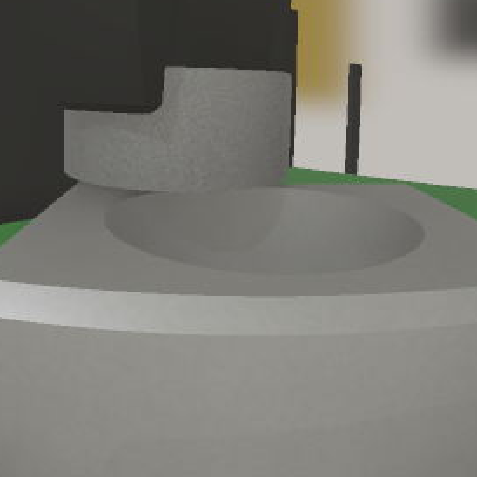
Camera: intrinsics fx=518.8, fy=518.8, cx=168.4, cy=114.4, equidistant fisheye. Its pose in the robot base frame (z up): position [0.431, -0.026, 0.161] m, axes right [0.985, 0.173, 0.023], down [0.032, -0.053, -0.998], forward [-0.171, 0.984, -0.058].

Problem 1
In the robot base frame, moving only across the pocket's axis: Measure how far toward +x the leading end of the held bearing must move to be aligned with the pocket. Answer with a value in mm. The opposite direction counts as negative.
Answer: 16
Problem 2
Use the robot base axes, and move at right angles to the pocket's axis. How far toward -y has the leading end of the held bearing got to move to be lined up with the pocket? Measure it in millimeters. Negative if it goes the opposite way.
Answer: 27
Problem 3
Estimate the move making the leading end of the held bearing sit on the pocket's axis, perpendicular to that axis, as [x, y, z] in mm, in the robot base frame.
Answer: [16.4, -26.8, -0.2]
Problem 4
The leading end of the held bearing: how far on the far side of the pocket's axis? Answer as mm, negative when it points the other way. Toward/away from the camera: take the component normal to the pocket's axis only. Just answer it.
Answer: 28
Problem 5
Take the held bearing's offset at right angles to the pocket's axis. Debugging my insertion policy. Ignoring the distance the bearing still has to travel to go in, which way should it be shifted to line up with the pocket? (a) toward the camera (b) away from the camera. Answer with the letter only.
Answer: a
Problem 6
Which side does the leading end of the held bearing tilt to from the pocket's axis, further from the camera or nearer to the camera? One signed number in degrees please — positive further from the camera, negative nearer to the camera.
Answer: -0.6
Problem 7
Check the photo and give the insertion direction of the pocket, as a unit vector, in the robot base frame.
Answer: [0.00, 0.01, -1.00]
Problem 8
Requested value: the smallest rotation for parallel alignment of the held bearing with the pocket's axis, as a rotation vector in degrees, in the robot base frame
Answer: [1, 0, 0]
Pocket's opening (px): (265, 217)
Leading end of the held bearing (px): (175, 169)
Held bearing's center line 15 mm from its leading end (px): (177, 89)
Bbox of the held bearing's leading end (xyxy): [64, 155, 287, 192]
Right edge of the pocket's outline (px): (413, 218)
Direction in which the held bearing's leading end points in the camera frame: [-0.02, 1.00, 0.05]
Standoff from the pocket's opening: 1 mm
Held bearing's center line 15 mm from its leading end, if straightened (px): (177, 89)
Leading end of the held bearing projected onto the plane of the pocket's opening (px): (175, 176)
